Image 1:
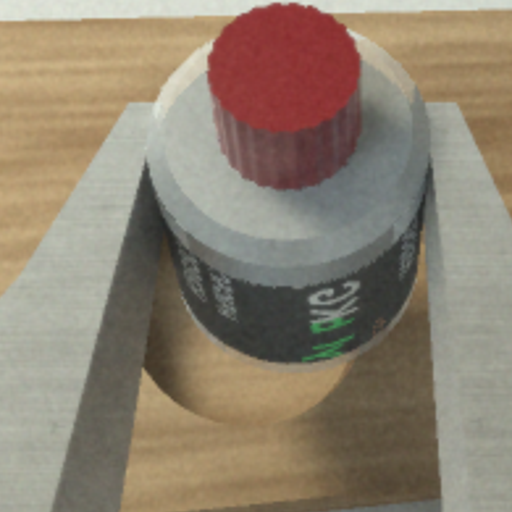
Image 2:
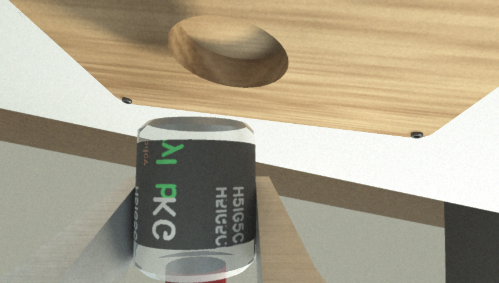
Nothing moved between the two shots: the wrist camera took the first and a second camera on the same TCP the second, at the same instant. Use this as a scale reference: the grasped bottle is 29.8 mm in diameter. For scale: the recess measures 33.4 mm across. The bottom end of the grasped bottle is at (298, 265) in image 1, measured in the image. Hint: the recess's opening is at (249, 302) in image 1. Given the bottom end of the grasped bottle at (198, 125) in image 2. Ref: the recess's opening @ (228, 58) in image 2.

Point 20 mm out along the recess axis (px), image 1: (265, 272)
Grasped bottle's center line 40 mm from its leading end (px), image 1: (287, 102)
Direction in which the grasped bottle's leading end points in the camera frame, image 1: [-0.04, 0.51, 0.86]
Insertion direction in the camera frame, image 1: [-0.21, 0.32, 0.92]
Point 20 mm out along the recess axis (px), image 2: (213, 125)
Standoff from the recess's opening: 20.2 mm
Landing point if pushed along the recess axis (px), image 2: (213, 58)
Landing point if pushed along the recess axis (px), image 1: (279, 296)

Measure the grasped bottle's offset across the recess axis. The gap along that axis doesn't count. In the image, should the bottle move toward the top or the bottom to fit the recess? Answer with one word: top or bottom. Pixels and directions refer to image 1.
bottom

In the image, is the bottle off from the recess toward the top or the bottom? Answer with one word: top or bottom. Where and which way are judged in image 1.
top

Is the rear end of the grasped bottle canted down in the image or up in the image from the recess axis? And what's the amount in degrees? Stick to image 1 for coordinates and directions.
Up, 12°

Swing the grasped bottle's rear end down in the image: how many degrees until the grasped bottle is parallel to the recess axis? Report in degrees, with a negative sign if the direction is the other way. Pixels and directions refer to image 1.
12

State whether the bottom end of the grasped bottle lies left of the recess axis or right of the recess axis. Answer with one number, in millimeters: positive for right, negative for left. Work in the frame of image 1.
4.1
